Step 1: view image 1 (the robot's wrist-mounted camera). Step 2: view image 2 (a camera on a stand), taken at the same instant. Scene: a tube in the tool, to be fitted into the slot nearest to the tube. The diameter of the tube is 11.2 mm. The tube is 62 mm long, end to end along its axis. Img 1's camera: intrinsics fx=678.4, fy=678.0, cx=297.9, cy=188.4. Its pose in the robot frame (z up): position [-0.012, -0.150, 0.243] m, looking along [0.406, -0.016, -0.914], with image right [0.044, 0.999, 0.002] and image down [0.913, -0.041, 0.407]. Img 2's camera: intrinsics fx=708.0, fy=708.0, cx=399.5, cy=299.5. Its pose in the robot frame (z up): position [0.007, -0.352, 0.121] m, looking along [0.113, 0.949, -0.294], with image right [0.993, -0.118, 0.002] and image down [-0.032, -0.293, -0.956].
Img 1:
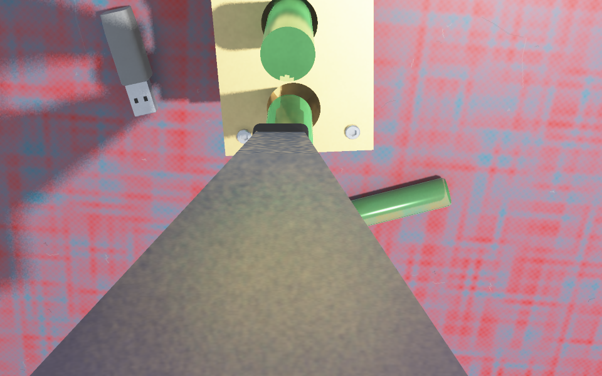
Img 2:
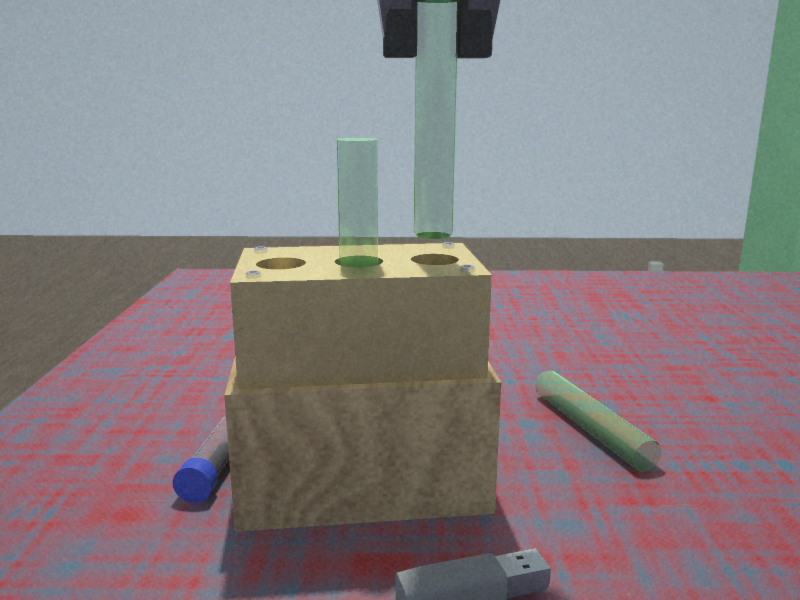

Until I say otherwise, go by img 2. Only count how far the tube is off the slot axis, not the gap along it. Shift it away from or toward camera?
Away

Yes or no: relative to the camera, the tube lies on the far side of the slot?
No

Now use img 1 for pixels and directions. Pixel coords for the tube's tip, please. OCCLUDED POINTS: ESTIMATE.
(289, 114)

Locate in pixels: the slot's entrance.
(293, 109)

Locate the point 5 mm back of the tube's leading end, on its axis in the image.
(289, 121)

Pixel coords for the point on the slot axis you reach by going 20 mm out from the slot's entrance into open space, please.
(293, 134)

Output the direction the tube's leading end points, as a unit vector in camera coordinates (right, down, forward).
[0.00, -0.41, 0.91]

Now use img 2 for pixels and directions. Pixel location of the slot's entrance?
(434, 259)

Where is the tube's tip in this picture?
(433, 235)

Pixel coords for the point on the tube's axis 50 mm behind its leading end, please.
(436, 50)

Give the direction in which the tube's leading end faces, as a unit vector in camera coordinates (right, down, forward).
[0.00, 0.96, 0.30]

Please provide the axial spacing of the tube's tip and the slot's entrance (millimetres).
7 mm

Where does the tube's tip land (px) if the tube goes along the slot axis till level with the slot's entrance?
(432, 260)

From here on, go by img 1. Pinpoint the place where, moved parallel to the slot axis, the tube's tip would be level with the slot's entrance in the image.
(289, 106)

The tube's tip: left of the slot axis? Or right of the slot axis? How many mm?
left, 1 mm
